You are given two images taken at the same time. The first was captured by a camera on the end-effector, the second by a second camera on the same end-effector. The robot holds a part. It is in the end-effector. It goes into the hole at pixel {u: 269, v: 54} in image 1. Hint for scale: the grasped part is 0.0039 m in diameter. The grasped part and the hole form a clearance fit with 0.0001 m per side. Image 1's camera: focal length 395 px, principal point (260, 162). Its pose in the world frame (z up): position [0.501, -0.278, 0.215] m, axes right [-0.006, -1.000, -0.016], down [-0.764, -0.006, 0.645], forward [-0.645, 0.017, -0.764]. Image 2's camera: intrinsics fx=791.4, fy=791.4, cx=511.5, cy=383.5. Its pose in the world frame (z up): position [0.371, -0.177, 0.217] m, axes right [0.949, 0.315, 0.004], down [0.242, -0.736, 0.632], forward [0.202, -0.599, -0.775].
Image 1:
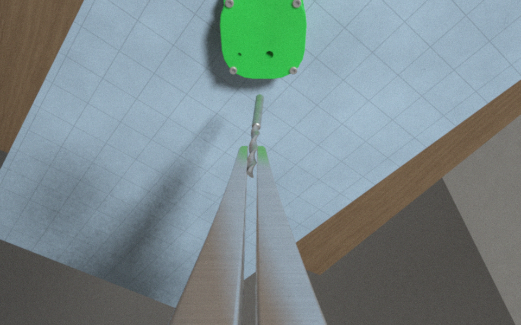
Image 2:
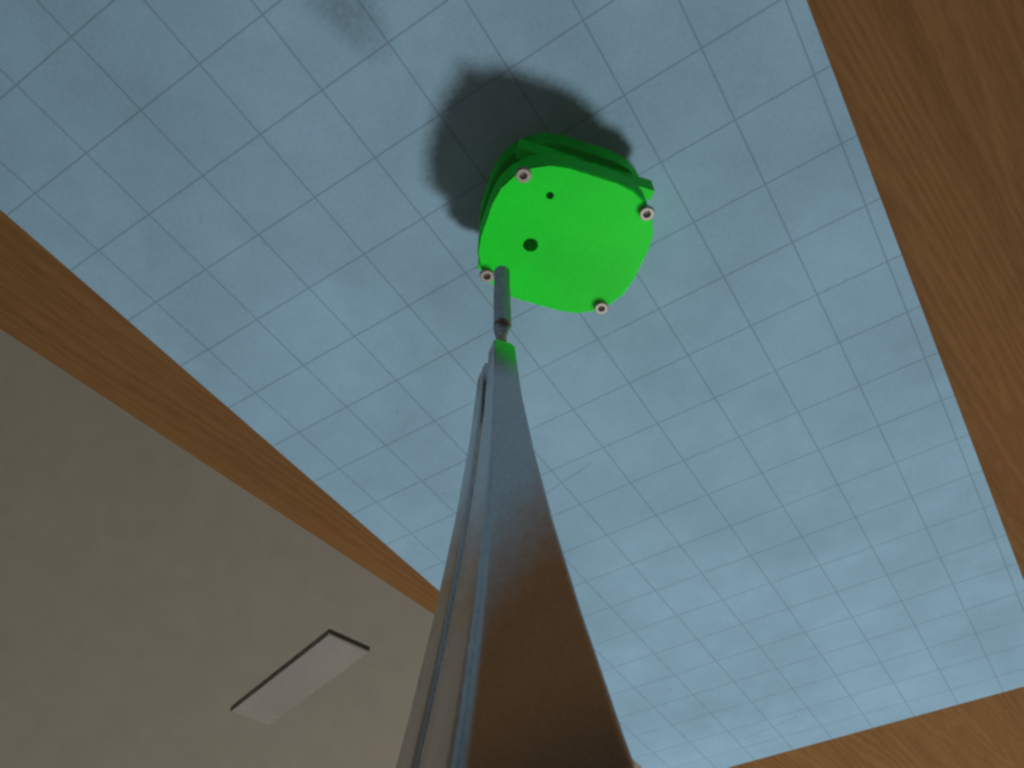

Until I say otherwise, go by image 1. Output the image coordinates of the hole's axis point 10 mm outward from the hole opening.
(269, 63)
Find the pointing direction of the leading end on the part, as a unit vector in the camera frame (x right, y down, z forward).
[0.07, -0.65, 0.76]
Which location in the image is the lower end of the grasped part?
(259, 97)
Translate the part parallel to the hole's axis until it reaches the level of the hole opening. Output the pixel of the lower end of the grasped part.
(260, 71)
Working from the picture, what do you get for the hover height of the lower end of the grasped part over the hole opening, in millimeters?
26.5
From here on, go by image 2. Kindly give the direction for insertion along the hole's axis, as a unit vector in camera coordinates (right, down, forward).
[0.00, -0.63, 0.77]
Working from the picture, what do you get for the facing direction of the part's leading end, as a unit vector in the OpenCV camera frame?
[-0.02, -0.59, 0.80]
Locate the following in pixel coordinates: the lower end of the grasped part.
(501, 271)
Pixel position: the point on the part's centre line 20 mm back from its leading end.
(502, 314)
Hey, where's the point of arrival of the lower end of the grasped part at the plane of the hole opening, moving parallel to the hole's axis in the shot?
(502, 221)
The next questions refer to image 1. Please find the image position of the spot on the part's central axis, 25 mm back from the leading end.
(256, 127)
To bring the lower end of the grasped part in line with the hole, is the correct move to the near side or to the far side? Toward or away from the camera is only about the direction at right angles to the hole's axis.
near side
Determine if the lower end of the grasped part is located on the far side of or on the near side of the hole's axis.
far side
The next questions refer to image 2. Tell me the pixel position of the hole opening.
(530, 244)
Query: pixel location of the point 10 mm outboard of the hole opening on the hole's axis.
(531, 263)
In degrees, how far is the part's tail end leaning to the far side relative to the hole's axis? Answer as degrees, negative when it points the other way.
-3
